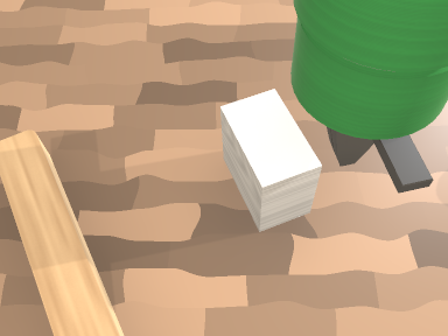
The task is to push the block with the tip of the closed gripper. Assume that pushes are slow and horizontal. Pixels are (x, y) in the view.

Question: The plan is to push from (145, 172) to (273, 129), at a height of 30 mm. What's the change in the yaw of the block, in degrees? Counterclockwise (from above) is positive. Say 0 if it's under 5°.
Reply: -51

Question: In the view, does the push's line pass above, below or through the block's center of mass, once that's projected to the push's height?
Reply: Above it

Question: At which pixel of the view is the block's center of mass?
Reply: (267, 161)

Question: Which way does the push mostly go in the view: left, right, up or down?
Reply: right
